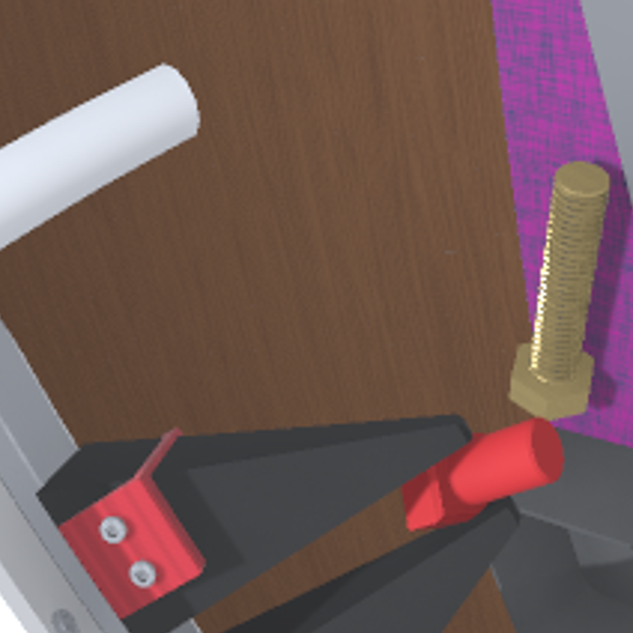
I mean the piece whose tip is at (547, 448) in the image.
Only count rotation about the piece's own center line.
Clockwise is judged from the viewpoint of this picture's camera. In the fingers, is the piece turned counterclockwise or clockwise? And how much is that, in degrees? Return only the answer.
clockwise, 31.9°

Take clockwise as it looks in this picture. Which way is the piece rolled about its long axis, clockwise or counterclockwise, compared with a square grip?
clockwise

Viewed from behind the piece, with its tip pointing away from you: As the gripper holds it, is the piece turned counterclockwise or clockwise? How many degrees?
counterclockwise, 31.9°
